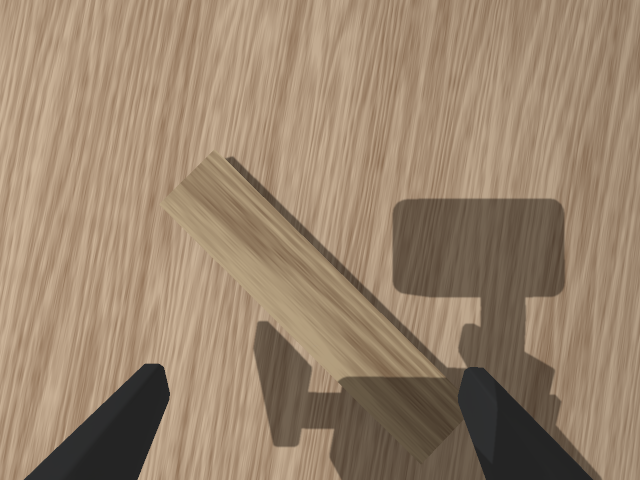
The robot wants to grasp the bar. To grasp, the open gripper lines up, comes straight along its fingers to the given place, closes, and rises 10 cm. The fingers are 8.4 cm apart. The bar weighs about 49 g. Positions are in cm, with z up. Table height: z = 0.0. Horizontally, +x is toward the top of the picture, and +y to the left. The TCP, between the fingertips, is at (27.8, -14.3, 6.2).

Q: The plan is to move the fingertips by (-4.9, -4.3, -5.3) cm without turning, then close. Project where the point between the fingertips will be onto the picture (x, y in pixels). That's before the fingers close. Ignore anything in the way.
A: (410, 443)

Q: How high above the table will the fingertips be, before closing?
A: 0.9 cm

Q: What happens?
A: It slips out as the fingers close.
